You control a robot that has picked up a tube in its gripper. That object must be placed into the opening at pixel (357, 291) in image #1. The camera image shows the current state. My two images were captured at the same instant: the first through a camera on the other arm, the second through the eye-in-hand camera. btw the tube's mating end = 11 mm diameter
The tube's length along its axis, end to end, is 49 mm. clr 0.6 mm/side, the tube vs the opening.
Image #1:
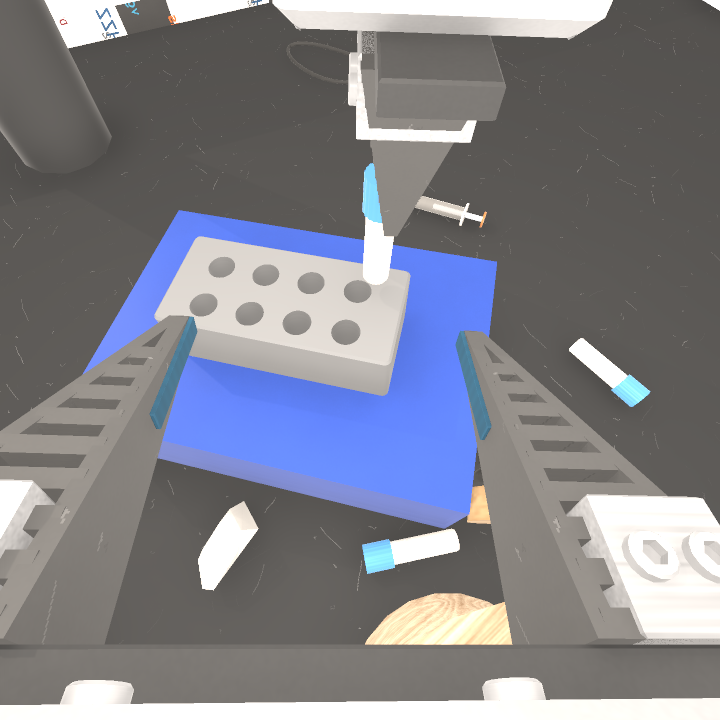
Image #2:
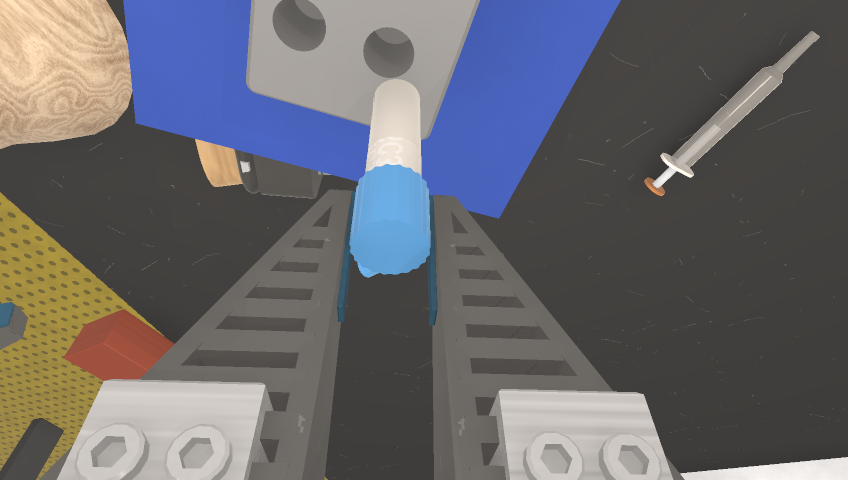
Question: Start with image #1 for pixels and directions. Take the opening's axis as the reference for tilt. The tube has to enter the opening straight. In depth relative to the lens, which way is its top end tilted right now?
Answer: Away from the lens
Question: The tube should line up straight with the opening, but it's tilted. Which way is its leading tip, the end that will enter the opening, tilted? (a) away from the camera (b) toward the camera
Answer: b
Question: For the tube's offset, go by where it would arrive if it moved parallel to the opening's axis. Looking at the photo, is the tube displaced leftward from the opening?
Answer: No
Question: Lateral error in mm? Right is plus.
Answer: 8 mm
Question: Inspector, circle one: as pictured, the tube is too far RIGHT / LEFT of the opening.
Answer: Right
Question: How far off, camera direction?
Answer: 3 mm too far from the camera.
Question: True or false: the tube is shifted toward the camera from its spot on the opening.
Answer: False
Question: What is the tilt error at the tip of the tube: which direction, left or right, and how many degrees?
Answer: Left, 2.9°
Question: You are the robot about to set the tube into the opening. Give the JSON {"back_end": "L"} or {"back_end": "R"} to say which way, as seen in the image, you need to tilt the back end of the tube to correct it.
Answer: {"back_end": "L"}
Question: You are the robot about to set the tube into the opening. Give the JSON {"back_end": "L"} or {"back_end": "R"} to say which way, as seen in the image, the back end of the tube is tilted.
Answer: {"back_end": "R"}
